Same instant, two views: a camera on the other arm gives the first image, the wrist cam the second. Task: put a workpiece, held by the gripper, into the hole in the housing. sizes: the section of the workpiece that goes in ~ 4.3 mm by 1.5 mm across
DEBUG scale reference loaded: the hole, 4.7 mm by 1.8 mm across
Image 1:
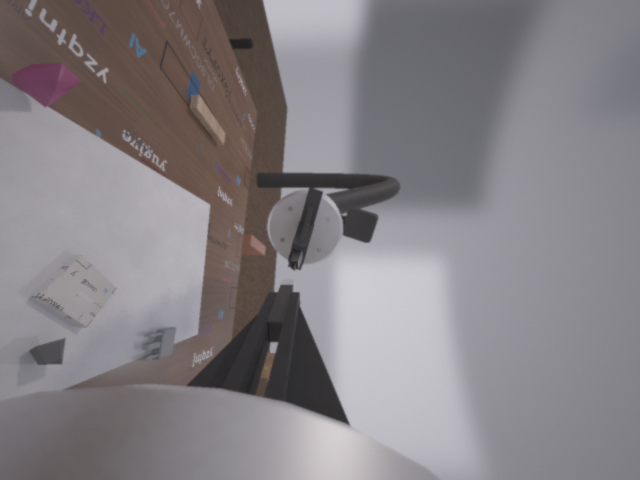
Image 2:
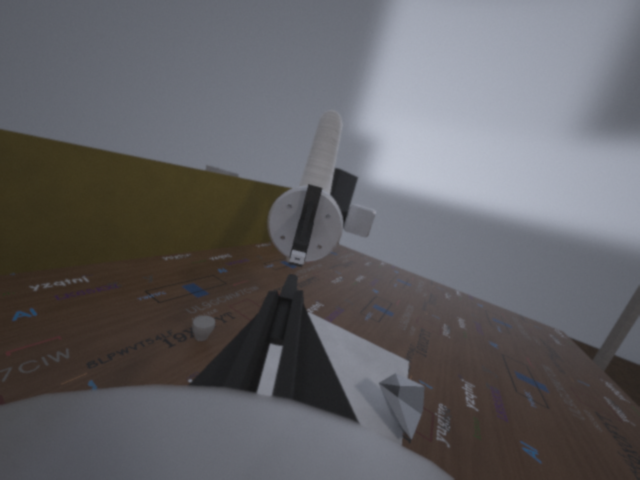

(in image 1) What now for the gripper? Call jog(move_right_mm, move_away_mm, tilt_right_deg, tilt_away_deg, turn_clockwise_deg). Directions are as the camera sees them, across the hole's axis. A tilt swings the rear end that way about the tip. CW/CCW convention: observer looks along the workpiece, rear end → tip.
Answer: jog(0.1, 0.0, 0, 0, 0)
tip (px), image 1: (293, 268)
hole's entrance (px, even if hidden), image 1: (288, 287)
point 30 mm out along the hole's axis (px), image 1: (294, 265)
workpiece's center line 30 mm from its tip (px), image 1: (298, 253)
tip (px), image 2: (293, 275)
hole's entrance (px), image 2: (297, 259)
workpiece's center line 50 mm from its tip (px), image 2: (278, 333)
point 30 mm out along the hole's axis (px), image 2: (292, 279)
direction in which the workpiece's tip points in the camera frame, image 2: [0.00, -0.28, 0.96]
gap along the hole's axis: 25 mm
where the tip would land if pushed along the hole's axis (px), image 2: (297, 259)
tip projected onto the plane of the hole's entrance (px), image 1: (288, 287)
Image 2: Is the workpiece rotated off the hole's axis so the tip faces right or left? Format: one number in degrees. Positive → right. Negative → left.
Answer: +0.3
